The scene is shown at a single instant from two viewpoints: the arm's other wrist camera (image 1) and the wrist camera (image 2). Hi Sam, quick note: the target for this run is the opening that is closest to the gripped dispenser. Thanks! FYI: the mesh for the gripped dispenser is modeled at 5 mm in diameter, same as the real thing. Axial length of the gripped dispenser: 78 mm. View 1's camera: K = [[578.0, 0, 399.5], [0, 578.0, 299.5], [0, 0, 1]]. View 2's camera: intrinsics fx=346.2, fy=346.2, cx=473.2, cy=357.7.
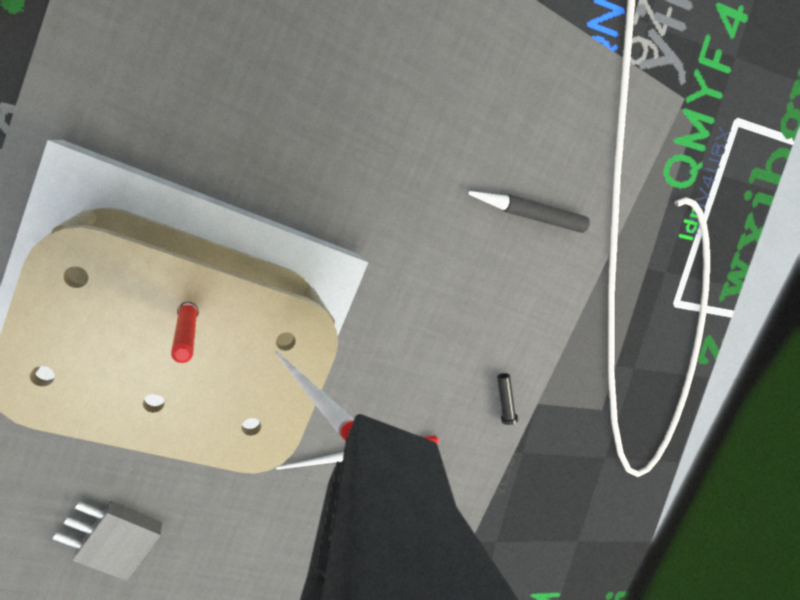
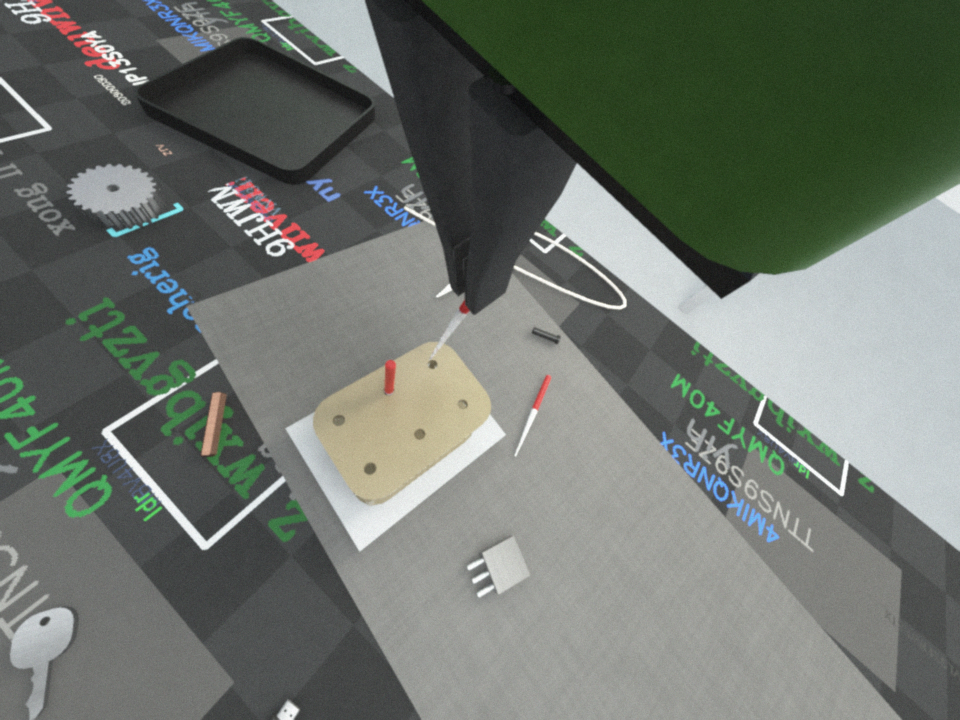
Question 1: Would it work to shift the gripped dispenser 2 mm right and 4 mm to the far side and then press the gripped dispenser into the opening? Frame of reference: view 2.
Not yet. Swing the gripped dispenser's back end 12° left and 15° to the near side, pivoting on its tip. Then make that move, and guide it straight in.
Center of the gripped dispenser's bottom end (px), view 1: (276, 352)
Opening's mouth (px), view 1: (285, 341)
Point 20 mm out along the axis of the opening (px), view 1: (294, 365)
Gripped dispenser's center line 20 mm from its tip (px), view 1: (306, 384)
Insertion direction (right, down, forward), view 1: [-0.30, -0.26, 0.92]
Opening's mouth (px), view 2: (432, 364)
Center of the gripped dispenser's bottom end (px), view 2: (429, 359)
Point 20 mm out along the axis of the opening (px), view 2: (437, 349)
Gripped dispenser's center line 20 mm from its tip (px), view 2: (444, 338)
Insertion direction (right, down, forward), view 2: [-0.24, 0.43, 0.87]
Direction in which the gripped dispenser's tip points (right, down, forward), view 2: [-0.47, 0.56, 0.68]
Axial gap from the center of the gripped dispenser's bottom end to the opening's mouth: 13 mm
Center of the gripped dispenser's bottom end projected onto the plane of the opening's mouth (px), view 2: (427, 368)
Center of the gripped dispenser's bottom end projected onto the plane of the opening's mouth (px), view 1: (272, 338)
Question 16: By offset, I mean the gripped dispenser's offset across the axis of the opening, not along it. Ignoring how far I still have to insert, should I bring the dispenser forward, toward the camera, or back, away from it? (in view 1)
I should bring it back.
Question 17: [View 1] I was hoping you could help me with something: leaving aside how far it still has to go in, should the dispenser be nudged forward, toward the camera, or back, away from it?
back
